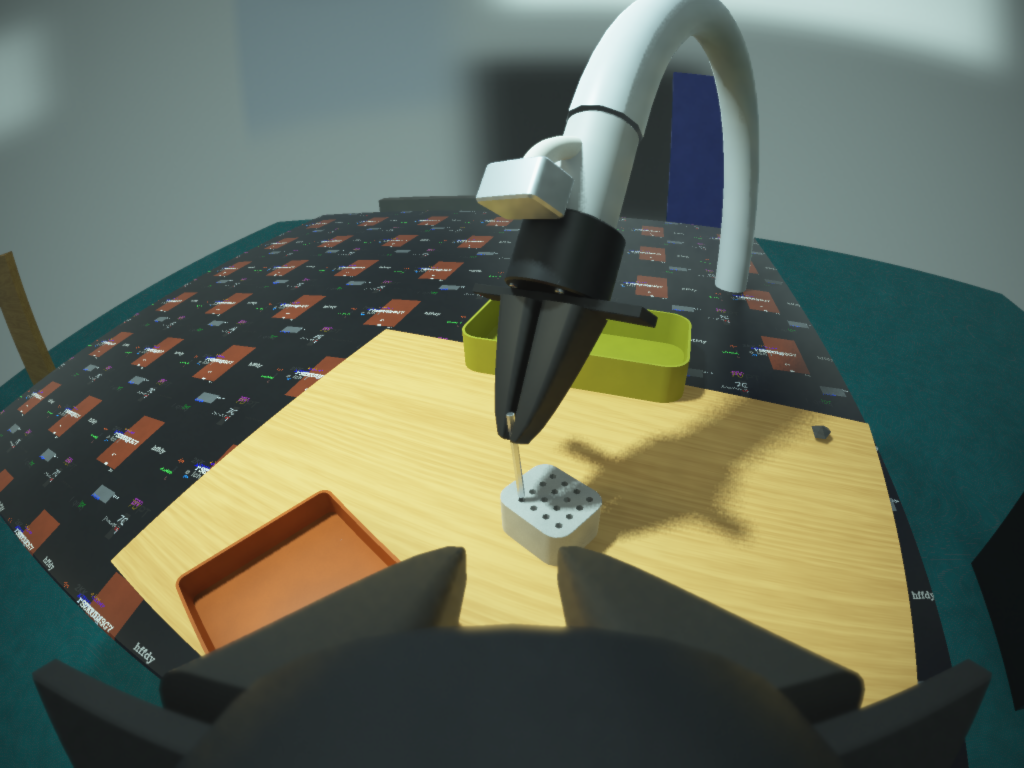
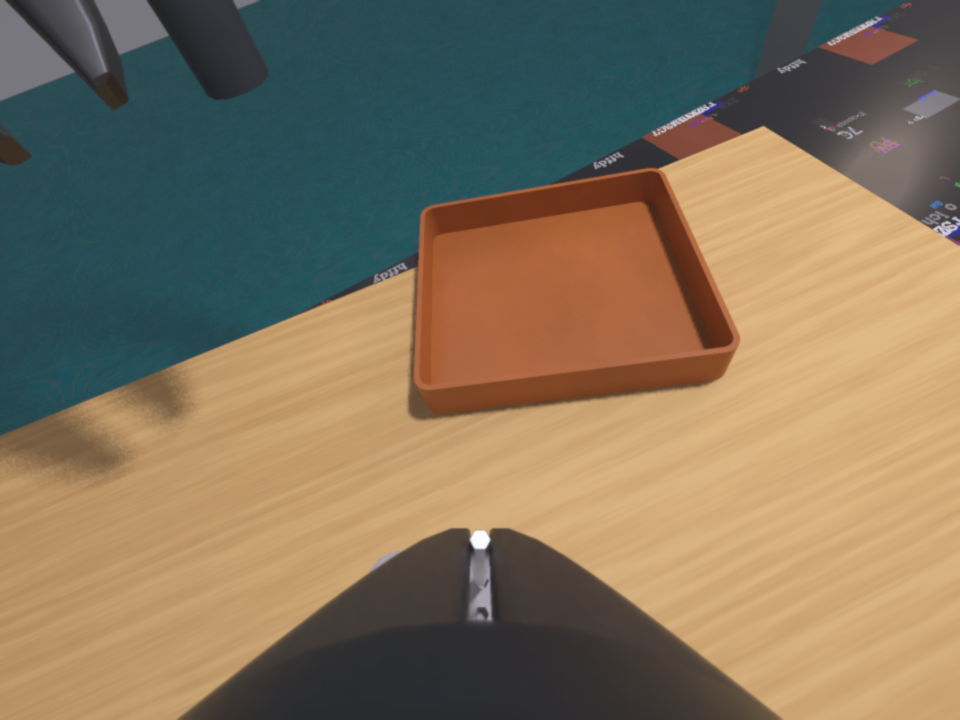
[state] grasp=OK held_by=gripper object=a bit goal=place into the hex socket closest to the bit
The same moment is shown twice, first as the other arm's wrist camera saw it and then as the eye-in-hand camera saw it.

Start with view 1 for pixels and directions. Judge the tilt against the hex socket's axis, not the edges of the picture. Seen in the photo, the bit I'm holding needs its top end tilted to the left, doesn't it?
No
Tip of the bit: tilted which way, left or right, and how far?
5° to the right
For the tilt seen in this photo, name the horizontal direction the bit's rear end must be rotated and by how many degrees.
Right, 5°
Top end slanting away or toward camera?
away
